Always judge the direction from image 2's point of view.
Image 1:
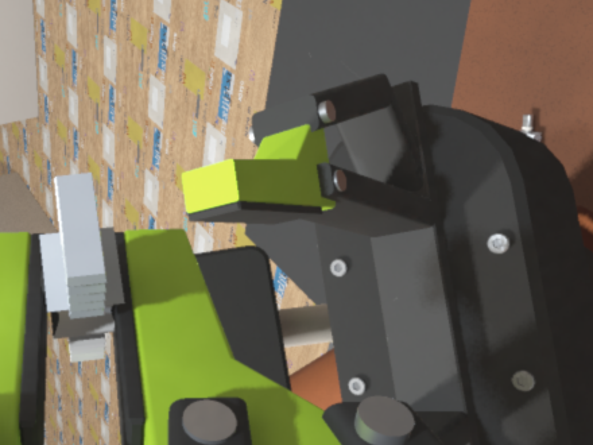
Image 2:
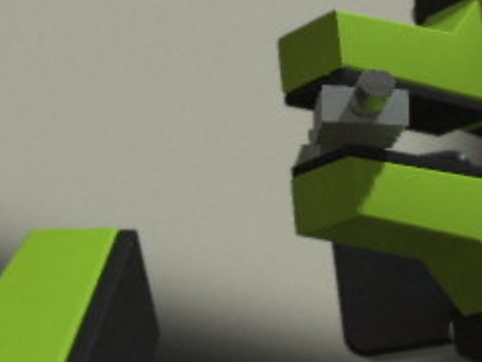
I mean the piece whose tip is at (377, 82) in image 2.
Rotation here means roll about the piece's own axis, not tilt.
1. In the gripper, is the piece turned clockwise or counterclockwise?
Clockwise
